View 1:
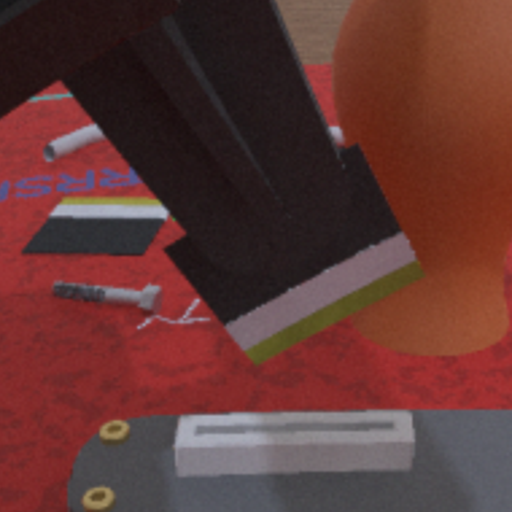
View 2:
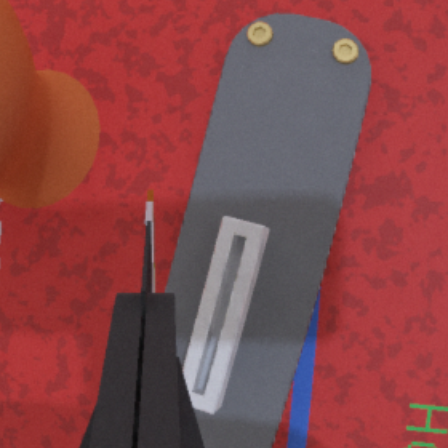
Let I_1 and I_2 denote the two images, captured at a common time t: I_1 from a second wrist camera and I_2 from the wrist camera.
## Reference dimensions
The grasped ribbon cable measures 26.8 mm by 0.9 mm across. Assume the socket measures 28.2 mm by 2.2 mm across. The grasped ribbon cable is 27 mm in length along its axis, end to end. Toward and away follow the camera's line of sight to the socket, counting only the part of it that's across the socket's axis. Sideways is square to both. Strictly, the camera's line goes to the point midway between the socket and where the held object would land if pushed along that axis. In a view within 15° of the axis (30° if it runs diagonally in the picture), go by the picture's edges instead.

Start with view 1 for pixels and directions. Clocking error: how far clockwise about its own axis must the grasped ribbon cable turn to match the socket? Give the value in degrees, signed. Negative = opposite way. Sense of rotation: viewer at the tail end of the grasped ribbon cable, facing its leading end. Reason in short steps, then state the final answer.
Across its leading end, its midline runs from (257, 362) to (422, 275)
Matched to the socket, that would run from (255, 350) to (425, 287)
So it's rolled about 10° anticlockwise
Answer: 10
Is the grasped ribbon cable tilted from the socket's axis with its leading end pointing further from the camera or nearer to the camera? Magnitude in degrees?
Further, 25 deg
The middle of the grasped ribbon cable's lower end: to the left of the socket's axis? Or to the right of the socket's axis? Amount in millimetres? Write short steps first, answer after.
Leading end at (338, 318), socket at (294, 426)
Gap along the axis ≈ 11.3 mm
Pushed straight in, it lands at (334, 387)
Its miss has a component of 39.3 px to the right
Scale that way ≈ 6.91 px/mm
Offset = 39.3 / 6.91 = 5.7 mm
Answer: Right, 5.7 mm
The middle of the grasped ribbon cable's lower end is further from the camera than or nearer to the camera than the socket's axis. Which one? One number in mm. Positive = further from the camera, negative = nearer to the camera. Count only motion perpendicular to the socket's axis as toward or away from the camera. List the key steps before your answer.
View 1: leading end at (338, 318), socket at (294, 426)
View 2: leading end at (152, 269), socket at (218, 316)
Let g be the gap along the axis, d the offset away from view 1's camera, and s the offset to the right in view 1
s ≈ 5.7 mm
In view 1 it looks 14.7 mm out along the axis: 0.84 g + 0.55 d - 0.01 s = 14.7
In view 2 it looks 7.5 mm out along the axis: 0.24 g + 0.8 d - 0.55 s = 7.5
Solving: g = 11.0 mm, d = 10.0 mm
Answer: 10.0
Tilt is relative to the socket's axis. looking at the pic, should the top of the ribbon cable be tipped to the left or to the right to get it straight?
right
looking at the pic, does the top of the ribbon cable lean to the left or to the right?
left
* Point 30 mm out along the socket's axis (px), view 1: (303, 220)
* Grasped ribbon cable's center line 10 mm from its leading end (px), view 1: (311, 276)
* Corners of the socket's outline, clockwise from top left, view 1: (195, 424), (393, 420), (394, 428), (194, 433)
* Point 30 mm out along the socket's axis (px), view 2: (162, 334)
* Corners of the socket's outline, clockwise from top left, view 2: (233, 234), (246, 237), (203, 396), (191, 392)
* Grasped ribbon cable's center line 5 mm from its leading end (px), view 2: (151, 286)
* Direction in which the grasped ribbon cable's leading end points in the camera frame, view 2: [0.00, -0.58, 0.81]
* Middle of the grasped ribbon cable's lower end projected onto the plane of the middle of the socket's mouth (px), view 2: (173, 268)
